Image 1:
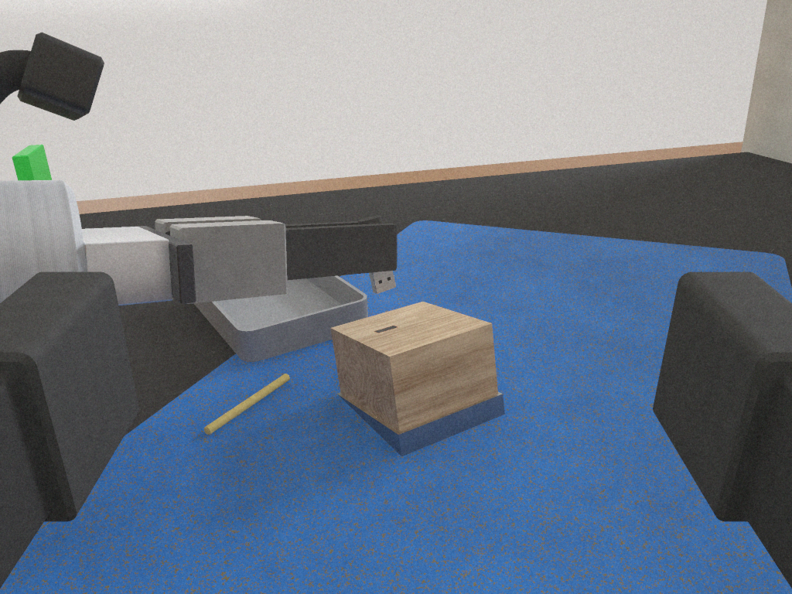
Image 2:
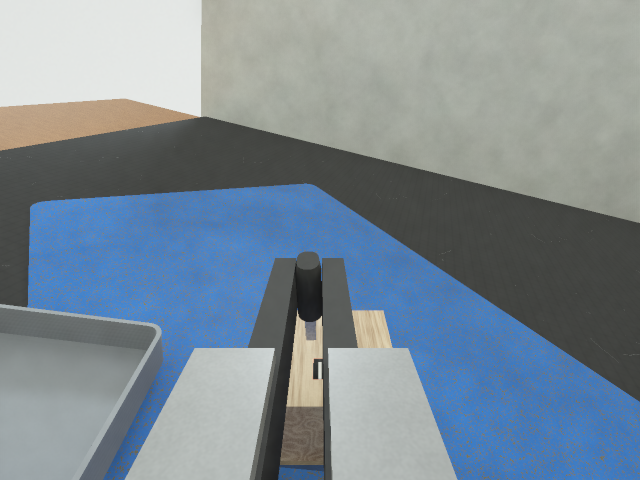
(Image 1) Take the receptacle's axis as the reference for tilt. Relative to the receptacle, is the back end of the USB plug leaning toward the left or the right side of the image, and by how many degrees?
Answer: Toward the left side, 4.6 degrees
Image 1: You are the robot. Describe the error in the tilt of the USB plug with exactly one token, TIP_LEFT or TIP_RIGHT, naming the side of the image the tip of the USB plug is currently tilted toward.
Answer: TIP_RIGHT
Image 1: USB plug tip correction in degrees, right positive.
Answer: -4.6
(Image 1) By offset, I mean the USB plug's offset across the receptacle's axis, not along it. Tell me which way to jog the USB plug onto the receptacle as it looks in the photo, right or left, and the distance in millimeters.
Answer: Left, 2 millimeters
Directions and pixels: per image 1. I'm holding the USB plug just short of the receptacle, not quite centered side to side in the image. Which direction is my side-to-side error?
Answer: Rightward.
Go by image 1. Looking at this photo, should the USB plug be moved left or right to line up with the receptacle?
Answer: It should be moved left.
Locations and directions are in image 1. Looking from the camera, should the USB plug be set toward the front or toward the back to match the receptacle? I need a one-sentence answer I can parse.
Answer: It should be set toward the front.
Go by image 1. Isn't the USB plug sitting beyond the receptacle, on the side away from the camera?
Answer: Yes
